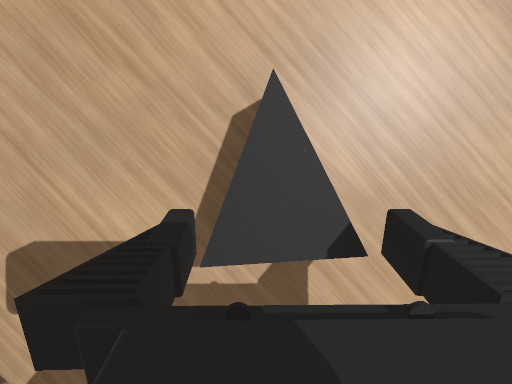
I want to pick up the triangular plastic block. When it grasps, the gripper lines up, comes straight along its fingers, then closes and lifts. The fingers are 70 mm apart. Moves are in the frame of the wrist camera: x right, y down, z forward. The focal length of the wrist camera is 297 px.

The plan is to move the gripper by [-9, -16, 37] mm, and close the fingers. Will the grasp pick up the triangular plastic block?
No

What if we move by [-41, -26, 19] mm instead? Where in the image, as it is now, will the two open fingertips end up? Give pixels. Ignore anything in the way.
[109, 167] and [270, 167]

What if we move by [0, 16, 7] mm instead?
[199, 271] and [375, 270]
